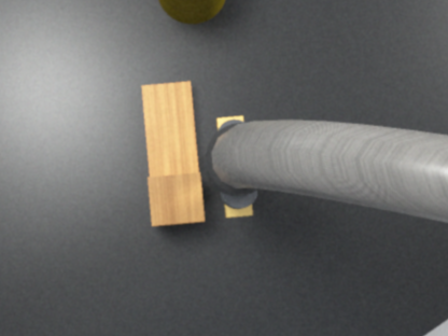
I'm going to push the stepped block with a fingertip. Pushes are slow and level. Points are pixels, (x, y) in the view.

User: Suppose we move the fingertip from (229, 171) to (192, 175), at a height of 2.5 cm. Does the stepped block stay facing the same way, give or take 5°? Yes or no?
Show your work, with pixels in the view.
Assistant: In the view, it goes mostly left.
The center of mass is at (174, 176).
The push's line passes through the center of mass.
Pushing left, through the center of mass, slides it with almost no turn.
Answer: Yes
